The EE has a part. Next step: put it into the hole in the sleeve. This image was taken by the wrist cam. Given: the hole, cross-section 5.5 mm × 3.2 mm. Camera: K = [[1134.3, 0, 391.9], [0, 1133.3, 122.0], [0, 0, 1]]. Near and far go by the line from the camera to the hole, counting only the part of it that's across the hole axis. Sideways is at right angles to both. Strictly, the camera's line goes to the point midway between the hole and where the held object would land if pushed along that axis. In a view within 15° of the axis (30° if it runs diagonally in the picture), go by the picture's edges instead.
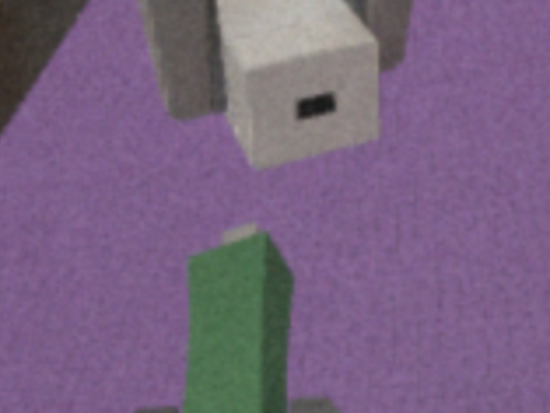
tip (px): [243, 232]
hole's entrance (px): [315, 106]
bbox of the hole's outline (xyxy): [296, 91, 335, 120]
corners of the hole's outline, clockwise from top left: [296, 101], [333, 91], [335, 111], [297, 120]
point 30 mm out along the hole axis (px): [403, 236]
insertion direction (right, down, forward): [-0.39, -0.52, 0.76]
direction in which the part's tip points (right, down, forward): [-0.08, -0.60, 0.80]
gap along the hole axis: 5 mm
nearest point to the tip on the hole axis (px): [329, 126]
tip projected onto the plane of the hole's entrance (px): [232, 209]

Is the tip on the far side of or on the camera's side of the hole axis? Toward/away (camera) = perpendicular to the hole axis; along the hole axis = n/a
far side

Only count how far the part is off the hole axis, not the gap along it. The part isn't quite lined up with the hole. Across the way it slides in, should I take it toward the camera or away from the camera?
toward

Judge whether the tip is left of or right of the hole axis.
left

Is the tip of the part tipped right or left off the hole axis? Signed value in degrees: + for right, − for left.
18

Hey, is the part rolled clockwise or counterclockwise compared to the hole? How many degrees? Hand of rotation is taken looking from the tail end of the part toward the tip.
Hard to tell from this view: probably between 7 degrees counterclockwise and 37 degrees counterclockwise. I'd look again from closer, or from another side.
